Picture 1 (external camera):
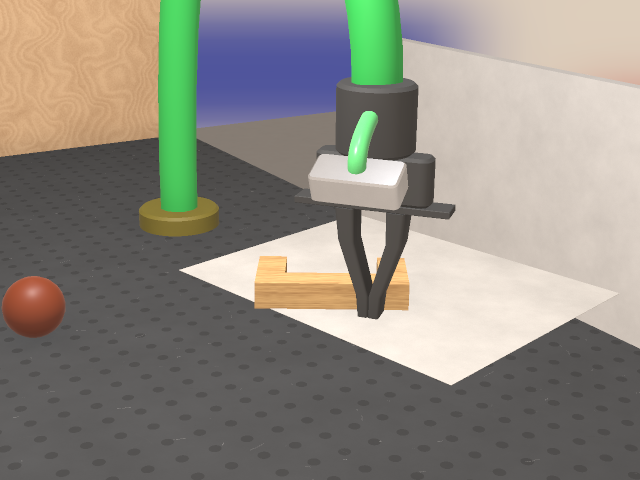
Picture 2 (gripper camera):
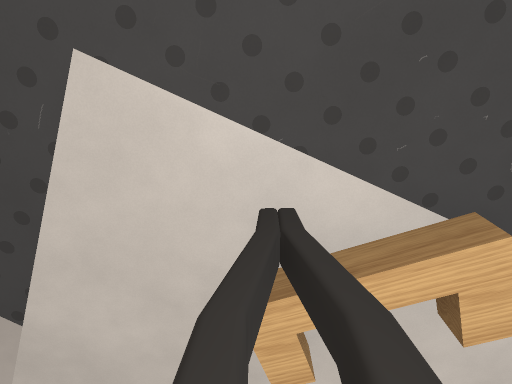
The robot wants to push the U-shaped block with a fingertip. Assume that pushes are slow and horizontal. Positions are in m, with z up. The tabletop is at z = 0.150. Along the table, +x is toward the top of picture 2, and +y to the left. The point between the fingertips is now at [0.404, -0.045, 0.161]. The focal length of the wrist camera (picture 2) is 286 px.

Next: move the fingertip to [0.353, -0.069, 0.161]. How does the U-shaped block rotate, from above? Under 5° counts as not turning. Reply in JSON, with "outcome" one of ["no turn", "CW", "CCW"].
{"outcome": "CCW"}

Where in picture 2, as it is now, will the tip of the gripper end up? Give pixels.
[314, 304]
